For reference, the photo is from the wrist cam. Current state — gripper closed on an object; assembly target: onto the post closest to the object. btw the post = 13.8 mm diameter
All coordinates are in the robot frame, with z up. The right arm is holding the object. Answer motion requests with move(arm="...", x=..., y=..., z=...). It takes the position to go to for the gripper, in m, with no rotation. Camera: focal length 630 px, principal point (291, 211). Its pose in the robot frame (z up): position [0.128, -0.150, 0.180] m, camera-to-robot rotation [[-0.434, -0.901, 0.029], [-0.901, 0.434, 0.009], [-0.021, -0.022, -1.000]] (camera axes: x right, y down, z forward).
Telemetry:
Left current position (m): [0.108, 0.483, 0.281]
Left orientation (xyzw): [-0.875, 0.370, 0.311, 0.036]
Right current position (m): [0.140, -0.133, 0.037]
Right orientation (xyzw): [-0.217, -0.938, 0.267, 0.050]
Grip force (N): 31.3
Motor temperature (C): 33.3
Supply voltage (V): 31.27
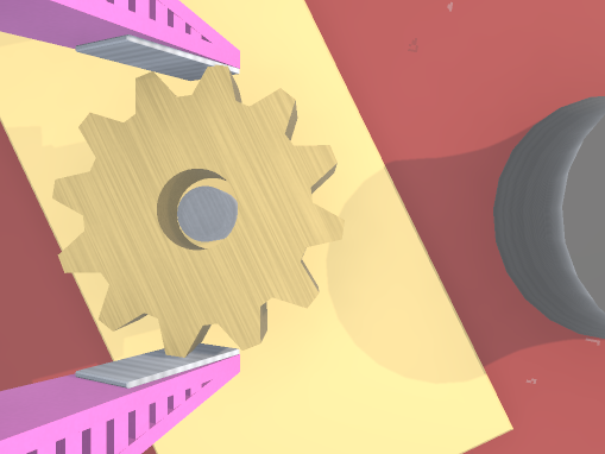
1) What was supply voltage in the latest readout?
31.27 V

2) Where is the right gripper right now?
[0.140, -0.133, 0.037]

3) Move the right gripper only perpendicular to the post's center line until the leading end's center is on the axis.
move(arm="right", x=0.141, y=-0.131, z=0.037)

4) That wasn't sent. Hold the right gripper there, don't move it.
move(arm="right", x=0.140, y=-0.133, z=0.037)
